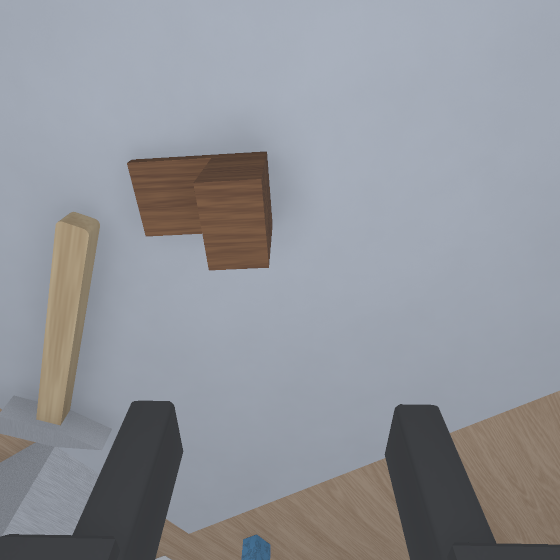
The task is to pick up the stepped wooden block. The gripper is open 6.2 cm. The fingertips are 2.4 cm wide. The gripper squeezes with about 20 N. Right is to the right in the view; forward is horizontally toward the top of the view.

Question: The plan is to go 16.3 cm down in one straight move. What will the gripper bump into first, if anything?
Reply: The stepped wooden block
